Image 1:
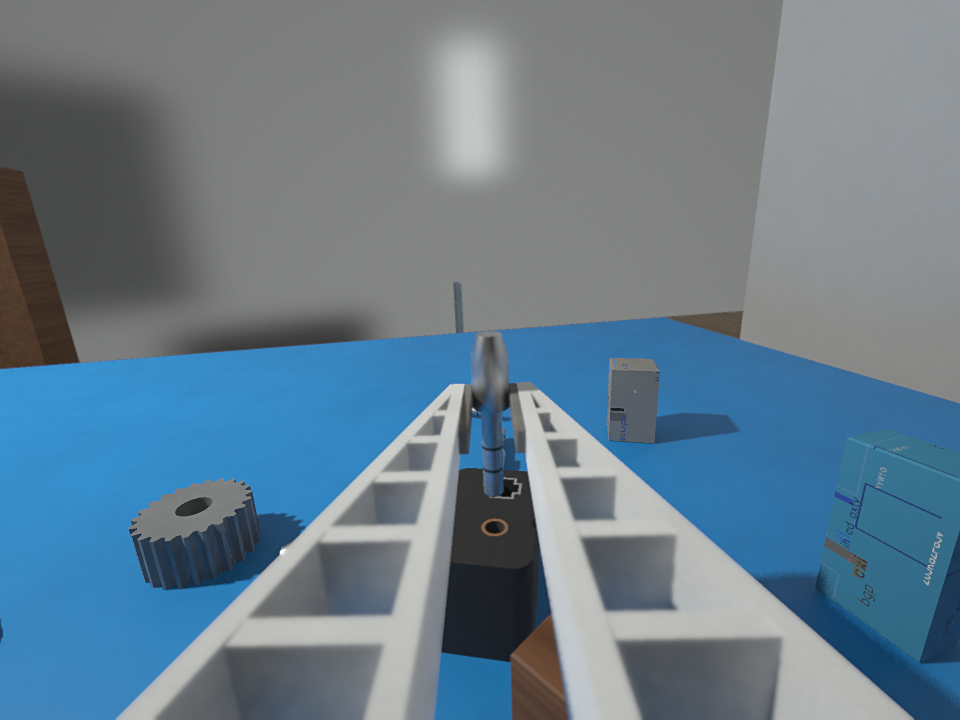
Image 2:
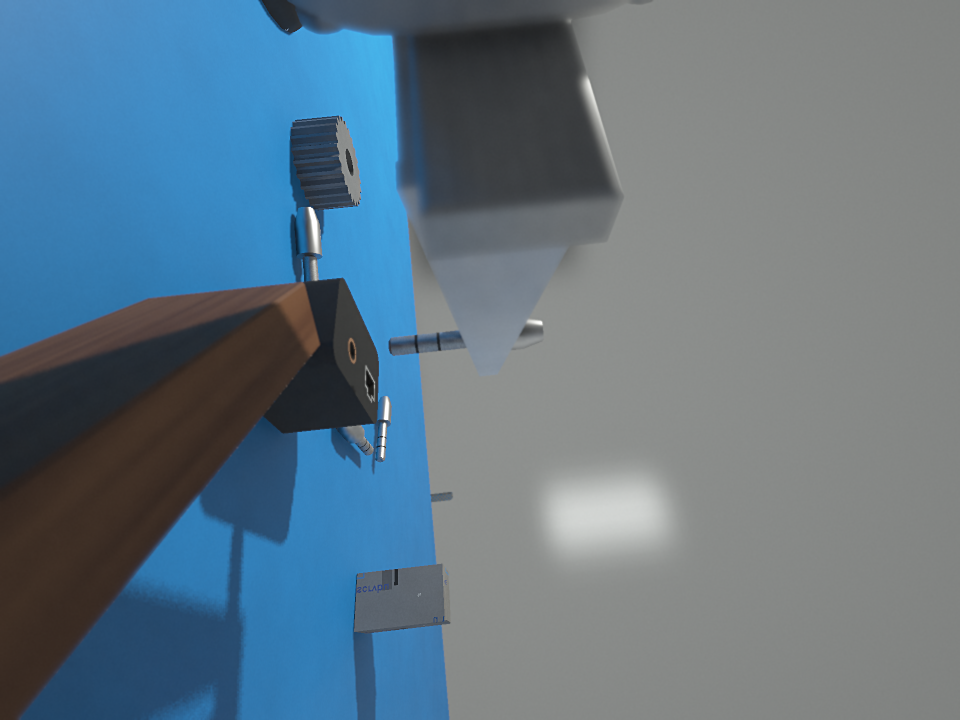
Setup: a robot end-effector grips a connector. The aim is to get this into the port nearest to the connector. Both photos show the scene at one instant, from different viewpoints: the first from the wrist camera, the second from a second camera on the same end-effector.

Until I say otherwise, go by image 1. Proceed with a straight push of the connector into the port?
Yes. It's lined up and straight, so push it straight in.
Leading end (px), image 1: (493, 493)
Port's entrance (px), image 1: (494, 527)
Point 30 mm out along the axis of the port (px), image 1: (492, 444)
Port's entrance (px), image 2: (352, 350)
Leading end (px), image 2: (389, 347)
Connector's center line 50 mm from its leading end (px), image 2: (534, 331)
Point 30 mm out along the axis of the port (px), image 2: (439, 341)
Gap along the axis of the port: 13 mm
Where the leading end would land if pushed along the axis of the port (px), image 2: (352, 351)
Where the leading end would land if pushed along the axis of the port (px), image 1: (494, 527)
